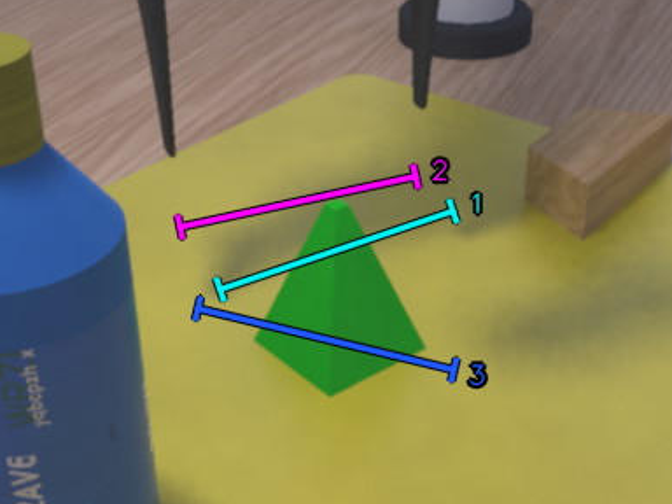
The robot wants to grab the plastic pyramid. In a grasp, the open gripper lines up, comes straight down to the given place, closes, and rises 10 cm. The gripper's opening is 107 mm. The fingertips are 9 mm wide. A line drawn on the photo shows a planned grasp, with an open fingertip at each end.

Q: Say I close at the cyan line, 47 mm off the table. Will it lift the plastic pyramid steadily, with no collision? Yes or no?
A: Yes
